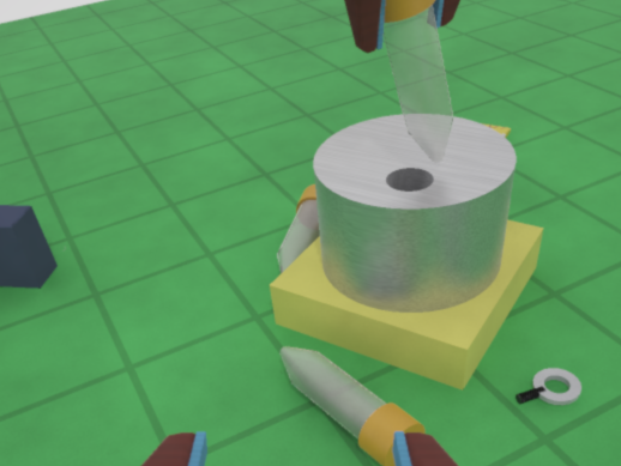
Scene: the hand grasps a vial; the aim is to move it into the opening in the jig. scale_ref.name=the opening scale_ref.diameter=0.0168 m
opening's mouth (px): [409, 179]
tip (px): [437, 159]
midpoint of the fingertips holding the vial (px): [404, 36]
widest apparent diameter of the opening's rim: 48 px
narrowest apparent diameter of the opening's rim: 24 px
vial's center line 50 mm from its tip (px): [406, 15]
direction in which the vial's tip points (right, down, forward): [0.32, 0.64, 0.70]
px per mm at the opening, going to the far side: 1.4
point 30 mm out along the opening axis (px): [411, 94]
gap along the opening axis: 4.8 mm
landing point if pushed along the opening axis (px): [437, 171]
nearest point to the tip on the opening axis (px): [409, 166]
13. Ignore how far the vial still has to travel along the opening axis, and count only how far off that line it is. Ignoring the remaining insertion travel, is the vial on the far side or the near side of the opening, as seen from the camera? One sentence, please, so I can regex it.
It is on the far side.
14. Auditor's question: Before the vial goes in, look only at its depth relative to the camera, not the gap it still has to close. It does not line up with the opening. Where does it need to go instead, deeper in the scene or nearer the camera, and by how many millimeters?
Nearer the camera, 5.3 mm
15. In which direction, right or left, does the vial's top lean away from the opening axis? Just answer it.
left
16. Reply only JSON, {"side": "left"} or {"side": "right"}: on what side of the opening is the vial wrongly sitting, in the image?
{"side": "right"}
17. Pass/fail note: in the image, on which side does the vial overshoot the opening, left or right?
Right
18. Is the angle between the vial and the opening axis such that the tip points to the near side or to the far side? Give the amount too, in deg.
far side, 6°
